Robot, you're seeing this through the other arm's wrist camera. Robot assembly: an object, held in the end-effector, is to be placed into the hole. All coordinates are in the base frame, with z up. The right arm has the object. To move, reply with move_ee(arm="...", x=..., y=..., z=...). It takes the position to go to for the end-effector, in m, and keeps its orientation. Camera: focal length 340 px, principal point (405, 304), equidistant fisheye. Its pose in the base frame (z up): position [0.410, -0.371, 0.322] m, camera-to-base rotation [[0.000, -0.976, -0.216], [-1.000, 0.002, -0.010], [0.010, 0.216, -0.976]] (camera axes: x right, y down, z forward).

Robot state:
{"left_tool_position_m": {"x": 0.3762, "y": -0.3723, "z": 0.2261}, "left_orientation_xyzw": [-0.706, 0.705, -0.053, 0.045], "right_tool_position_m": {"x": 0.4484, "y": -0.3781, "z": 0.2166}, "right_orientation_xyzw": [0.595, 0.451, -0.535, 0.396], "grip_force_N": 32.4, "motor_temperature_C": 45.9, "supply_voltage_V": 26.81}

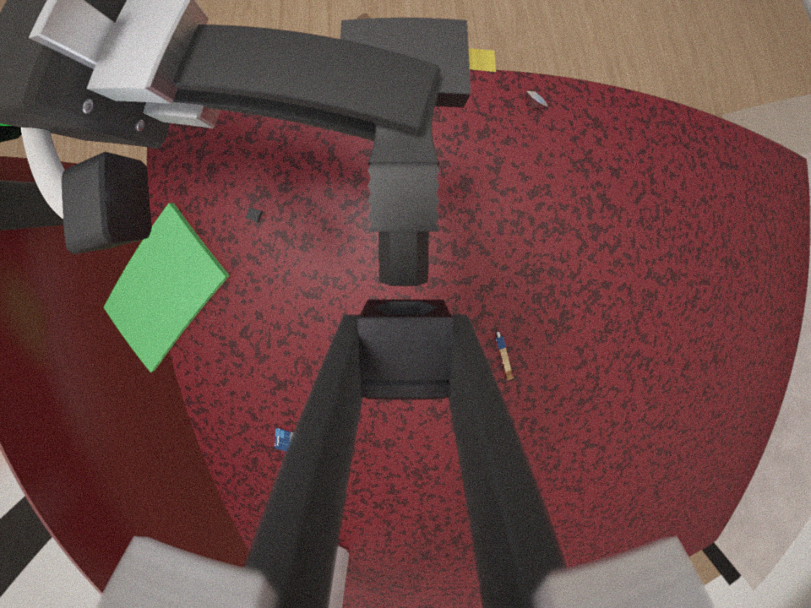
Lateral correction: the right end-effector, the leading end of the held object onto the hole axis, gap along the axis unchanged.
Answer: move_ee(arm="right", x=0.4482, y=-0.3785, z=0.2298)
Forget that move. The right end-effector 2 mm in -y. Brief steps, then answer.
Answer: Now at {"x": 0.4484, "y": -0.3781, "z": 0.2166}
Move by {"x": 0.0000, "y": -0.0020, "z": 0.0000}
x: 0.4484 + 0.0000 = 0.4484
y: -0.3781 - 0.0020 = -0.3801
z: 0.2166 + 0.0000 = 0.2166
Answer: move_ee(arm="right", x=0.4484, y=-0.3801, z=0.2166)
